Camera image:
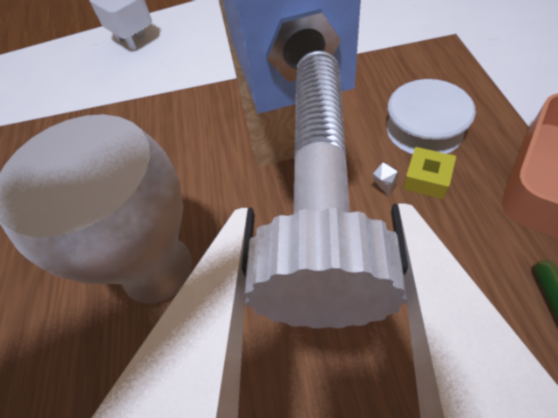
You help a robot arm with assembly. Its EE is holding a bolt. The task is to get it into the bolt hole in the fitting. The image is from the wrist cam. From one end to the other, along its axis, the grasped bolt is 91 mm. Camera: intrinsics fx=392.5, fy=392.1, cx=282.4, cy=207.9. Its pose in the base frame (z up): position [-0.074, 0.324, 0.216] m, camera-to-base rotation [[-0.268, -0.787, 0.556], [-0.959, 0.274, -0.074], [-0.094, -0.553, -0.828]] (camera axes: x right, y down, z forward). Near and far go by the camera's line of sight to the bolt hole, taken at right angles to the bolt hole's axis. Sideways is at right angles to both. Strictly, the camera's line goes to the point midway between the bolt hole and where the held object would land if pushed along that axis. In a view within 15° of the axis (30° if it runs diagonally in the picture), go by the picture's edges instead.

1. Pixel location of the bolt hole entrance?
[304, 49]
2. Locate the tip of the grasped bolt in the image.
[317, 69]
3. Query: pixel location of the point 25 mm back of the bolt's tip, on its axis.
[319, 115]
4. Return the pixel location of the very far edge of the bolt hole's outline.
[312, 65]
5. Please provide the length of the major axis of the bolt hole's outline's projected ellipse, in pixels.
46
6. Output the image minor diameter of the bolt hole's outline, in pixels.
37
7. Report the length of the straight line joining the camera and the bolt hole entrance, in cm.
15.8 cm
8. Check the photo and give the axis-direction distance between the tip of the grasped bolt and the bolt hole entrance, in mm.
7.8
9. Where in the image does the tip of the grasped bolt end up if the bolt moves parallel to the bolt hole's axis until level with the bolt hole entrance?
[311, 57]
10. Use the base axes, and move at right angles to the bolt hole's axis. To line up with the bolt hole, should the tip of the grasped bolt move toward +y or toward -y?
+y
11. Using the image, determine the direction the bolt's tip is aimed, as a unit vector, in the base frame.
[0.95, -0.30, -0.02]
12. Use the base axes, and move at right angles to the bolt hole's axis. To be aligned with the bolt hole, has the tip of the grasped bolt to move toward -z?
No
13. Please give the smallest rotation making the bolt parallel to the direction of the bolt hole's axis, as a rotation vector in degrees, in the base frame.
[0, -1, 17]
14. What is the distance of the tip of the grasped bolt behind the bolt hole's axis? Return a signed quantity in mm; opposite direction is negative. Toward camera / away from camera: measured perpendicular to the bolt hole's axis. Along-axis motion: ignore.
4.5
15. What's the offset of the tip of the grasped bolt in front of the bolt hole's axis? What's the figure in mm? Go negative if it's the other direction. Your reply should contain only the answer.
-4.5
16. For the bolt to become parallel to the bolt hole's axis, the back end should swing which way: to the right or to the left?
Right
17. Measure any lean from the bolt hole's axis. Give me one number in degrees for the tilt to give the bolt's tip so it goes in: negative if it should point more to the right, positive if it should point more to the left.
+16°
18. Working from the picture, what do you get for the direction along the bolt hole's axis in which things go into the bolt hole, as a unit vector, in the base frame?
[1.00, 0.00, 0.00]
